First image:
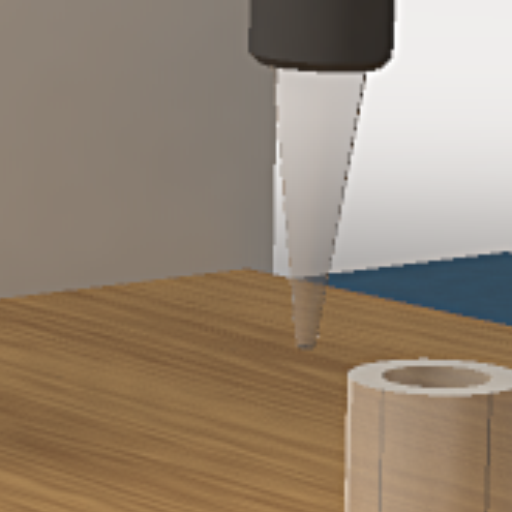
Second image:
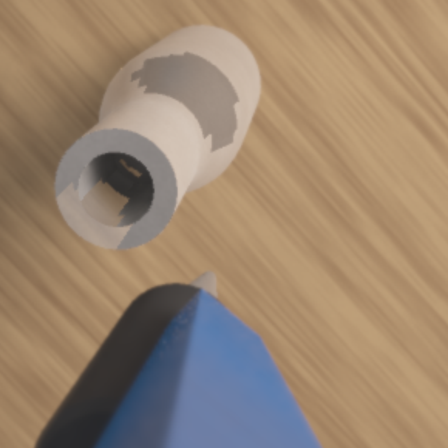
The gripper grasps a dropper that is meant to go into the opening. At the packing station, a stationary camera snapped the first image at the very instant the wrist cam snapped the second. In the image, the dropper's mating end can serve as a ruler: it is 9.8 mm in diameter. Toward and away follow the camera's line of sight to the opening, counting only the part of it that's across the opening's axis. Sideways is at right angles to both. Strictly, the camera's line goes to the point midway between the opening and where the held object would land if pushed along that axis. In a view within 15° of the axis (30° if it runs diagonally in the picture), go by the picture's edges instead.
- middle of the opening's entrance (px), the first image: (436, 376)
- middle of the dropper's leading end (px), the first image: (305, 346)
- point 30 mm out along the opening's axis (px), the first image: (445, 75)
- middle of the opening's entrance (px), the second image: (116, 189)
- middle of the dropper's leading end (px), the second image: (209, 277)
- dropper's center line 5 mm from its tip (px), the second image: (204, 286)
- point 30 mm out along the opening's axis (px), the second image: (72, 243)
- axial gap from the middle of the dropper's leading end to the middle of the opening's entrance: 0.2 mm
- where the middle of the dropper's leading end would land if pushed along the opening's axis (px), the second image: (209, 277)
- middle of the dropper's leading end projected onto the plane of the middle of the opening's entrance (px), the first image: (305, 348)
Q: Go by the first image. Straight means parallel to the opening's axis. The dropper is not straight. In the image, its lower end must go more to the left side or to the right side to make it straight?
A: right
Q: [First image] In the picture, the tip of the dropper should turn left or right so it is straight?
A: right
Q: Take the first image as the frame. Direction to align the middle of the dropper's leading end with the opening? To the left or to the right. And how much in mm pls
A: right, 13.4 mm
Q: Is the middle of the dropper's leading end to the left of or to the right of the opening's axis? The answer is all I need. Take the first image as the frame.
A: left
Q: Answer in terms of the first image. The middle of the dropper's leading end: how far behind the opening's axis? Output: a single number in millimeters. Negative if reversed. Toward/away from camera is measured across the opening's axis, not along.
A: 12.7
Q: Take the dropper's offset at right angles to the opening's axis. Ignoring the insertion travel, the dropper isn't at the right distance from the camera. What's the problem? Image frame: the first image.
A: It's too far from the camera.
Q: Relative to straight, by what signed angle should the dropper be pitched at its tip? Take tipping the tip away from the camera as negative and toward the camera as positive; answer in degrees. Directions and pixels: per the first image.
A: +2°
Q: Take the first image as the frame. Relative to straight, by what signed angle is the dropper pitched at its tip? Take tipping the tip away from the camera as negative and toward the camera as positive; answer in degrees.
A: -2°
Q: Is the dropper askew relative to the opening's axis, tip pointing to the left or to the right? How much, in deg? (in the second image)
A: right, 2°
